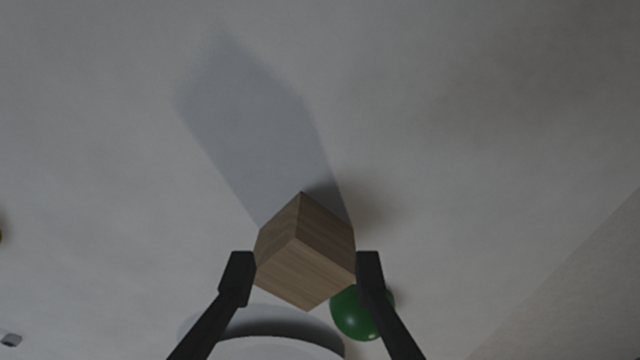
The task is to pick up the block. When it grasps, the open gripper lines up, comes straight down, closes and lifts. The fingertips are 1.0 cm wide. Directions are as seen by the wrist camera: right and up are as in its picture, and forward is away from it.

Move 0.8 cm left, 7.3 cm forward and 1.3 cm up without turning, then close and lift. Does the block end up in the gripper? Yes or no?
No

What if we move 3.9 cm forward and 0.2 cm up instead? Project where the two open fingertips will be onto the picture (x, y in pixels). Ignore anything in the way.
[271, 237] and [346, 237]

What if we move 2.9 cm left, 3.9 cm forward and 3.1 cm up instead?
[223, 188] and [297, 187]

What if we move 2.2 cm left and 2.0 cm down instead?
[206, 304] and [305, 305]

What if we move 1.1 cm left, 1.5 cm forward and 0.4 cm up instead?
[240, 242] and [328, 242]
